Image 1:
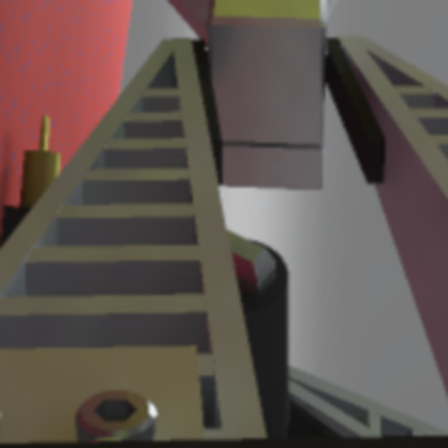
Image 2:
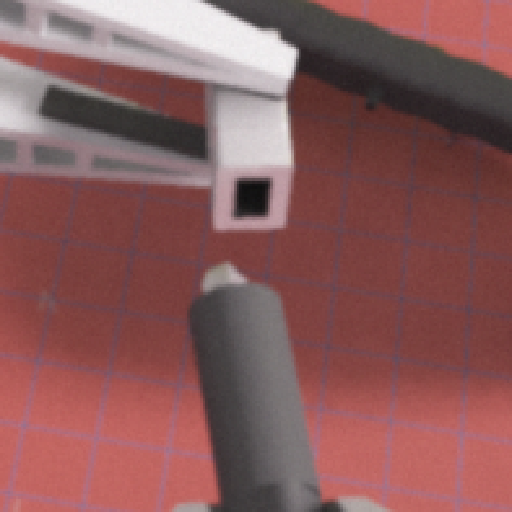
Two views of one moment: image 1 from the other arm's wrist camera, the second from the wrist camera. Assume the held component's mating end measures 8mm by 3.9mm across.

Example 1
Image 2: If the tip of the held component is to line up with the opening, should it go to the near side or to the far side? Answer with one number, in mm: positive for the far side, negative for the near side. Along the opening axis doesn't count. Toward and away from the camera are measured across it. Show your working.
Image 2: tip at [227, 276], opening at [252, 198]
Image 1: tip at [239, 245], opening at [267, 163]
Let g be the gap along the axis, d the offset away from image 2's camera, and s the offset to the right in image 2
s ≈ -4.0 mm
In image 2 it looks 9.8 mm out along the axis: 0.8 g + 0.6 d + 0.01 s = 9.8
In image 1 it looks -3.4 mm across the axis (right is positive): -0.99 d + 0.13 s = -3.4
Solving: g = 10.1 mm, d = 2.9 mm
Answer: -2.9
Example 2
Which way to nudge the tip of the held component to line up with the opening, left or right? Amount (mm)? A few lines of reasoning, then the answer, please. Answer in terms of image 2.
Tip at [227, 276], opening at [252, 198]
Gap along the axis ≈ 10.1 mm
Pushed straight in, it lands at [223, 214]
Its miss has a component of 30.1 px left
Scale that way ≈ 7.56 px/mm
Offset = 30.1 / 7.56 = 4.0 mm
Answer: right, 4.0 mm
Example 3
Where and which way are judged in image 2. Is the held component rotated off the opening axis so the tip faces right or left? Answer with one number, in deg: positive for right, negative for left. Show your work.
Tip at [227, 276]
30 mm back along its center line: [267, 483]
If it were straight, that would be at [242, 486]
The difference has a component of 24.8 px right
At about 8.47 px/mm, that's 24.8 / 8.47 = 2.9 mm
Its back end leans asin(2.9 / 30) = 6° that way, so its tip points left
Answer: -6
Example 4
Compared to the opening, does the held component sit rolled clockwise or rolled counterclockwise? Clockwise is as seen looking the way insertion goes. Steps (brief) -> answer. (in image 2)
Across its tip, its midline runs from [218, 280] to [237, 272]
Matched to the opening, that would run from [216, 277] to [238, 275]
So it's rolled about 30° counterclockwise
Answer: counterclockwise
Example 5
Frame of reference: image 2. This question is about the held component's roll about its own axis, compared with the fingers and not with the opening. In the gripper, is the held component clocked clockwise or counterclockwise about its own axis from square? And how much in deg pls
counterclockwise, 30°
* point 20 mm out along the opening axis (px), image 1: [267, 285]
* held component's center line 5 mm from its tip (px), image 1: [240, 272]
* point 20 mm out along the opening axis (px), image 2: [263, 327]
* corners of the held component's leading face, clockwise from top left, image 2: [207, 271], [226, 262], [247, 281], [228, 290]
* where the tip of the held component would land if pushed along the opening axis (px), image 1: [239, 181]
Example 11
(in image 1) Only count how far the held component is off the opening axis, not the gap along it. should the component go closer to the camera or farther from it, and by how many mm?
farther from the camera, 3.5 mm
